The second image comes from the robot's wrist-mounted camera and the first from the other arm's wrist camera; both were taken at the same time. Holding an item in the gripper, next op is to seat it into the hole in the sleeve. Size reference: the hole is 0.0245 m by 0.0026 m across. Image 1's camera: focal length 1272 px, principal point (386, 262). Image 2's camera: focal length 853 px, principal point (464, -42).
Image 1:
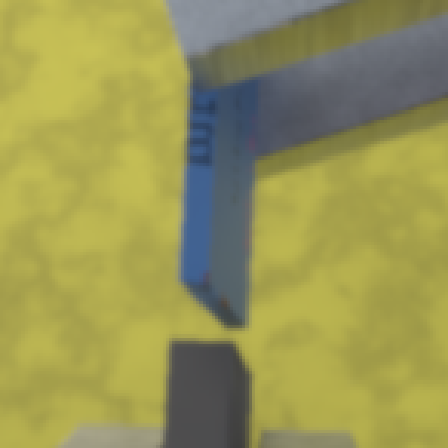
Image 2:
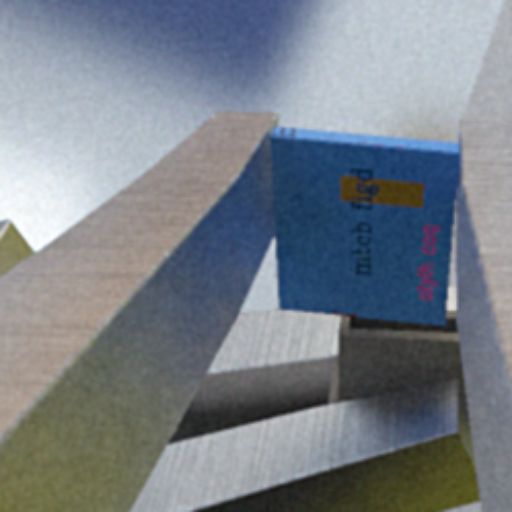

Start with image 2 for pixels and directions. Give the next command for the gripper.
Turn the item 4° counterclockwise, as seen from its rear end. Shift the item 10 mm right and 1 mm farther from the camera. Then slide it straight in.

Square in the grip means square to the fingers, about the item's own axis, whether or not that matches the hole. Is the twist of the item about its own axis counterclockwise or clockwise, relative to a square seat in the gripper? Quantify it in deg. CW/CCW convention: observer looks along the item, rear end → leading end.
clockwise, 4°
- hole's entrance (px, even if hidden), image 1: (215, 359)
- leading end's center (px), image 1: (216, 309)
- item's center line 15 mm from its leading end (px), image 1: (225, 132)
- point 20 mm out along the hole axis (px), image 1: (226, 142)
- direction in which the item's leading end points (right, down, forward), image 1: [-0.02, 0.98, -0.19]
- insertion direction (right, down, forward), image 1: [-0.02, 0.98, -0.19]
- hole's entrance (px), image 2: (432, 324)
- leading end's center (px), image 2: (363, 312)
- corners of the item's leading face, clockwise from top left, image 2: (282, 298), (446, 314), (445, 326), (278, 310)
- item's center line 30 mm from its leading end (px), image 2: (365, 151)
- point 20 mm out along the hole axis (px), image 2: (439, 224)
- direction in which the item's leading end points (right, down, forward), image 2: [-0.07, 0.88, 0.47]
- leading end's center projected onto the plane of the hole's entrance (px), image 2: (362, 326)
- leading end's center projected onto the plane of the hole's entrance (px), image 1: (215, 345)

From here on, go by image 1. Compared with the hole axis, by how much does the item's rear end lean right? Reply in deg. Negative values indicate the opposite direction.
0
